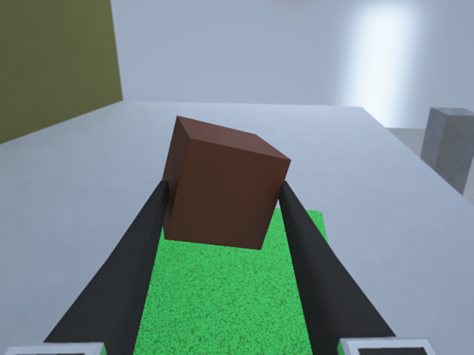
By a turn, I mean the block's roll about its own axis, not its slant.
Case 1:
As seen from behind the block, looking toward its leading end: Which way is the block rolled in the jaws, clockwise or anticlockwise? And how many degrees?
clockwise, 15.5°
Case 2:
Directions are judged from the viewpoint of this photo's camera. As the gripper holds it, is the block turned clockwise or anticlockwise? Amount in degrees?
clockwise, 15.5°
